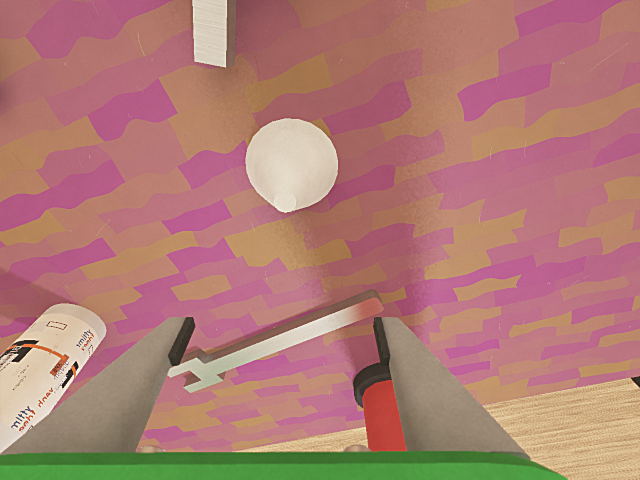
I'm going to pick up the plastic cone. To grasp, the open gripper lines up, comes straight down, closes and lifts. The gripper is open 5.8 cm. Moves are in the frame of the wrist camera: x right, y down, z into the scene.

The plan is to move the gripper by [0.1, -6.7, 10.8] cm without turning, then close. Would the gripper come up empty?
Yes

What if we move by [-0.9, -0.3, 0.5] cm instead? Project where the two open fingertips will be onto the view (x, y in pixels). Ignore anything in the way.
[173, 308] and [344, 309]

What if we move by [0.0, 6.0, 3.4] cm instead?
[225, 440] and [360, 439]

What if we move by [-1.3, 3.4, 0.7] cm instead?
[163, 413] and [331, 413]

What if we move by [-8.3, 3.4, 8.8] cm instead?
[113, 340] and [210, 340]

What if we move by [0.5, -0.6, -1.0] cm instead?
[200, 310] and [396, 310]

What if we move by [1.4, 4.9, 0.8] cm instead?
[244, 457] and [410, 456]

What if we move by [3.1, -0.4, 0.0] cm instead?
[290, 308] and [468, 308]

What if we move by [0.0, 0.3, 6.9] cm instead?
[245, 293] and [352, 294]
